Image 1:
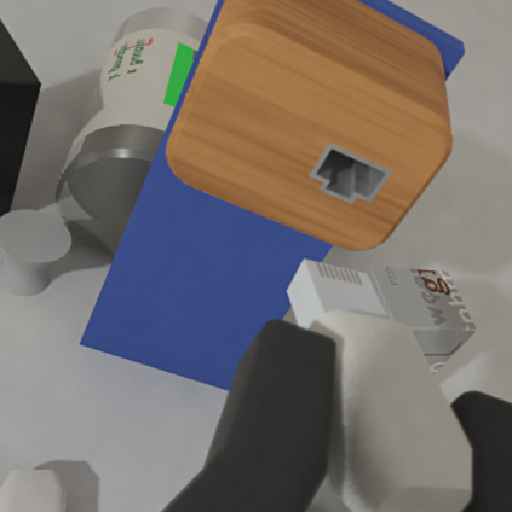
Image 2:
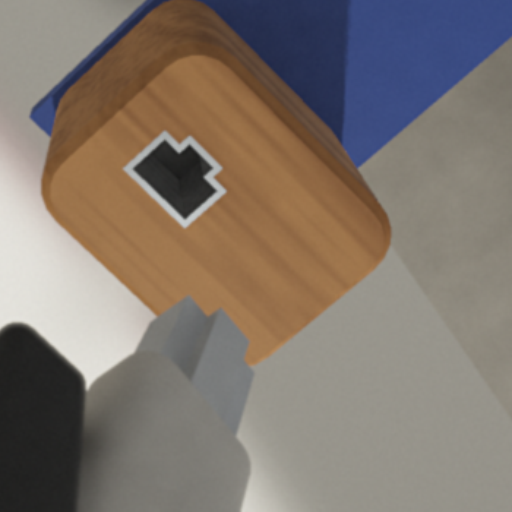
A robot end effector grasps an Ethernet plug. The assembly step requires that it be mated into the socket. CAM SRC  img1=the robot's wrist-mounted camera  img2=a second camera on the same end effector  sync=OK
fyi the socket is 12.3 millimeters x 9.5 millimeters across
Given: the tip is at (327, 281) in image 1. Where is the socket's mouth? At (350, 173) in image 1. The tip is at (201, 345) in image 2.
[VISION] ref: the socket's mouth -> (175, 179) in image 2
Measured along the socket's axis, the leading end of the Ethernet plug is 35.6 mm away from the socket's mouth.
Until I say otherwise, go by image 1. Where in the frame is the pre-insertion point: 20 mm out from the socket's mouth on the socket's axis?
(346, 238)

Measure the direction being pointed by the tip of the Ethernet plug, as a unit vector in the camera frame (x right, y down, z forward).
[-0.31, -0.61, 0.73]

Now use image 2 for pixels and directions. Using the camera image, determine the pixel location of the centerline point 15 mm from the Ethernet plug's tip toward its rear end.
(168, 428)

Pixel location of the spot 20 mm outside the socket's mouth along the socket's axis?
(183, 242)

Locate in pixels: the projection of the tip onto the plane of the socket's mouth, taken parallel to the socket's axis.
(181, 208)

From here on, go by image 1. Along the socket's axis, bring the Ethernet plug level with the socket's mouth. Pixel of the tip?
(337, 155)

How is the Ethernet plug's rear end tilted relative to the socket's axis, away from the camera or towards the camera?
Towards

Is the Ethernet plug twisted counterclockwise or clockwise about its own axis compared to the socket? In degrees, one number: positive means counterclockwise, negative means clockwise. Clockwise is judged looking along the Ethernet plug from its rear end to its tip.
0

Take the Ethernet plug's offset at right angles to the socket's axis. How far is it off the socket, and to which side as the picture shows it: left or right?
3 mm to the left

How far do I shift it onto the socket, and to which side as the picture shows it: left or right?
3 mm to the right

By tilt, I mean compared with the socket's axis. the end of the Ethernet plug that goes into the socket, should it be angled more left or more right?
right

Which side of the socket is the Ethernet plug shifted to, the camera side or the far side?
The camera side, 4 mm.

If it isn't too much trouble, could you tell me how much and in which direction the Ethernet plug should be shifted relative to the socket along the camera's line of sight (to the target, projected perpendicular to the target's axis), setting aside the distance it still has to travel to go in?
4 mm away from the camera

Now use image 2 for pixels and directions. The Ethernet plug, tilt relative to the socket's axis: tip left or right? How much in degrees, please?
18° right

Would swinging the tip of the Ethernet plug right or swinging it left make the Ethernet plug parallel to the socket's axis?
Left

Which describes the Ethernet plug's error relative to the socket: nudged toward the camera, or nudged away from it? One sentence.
It's nudged away from the camera.
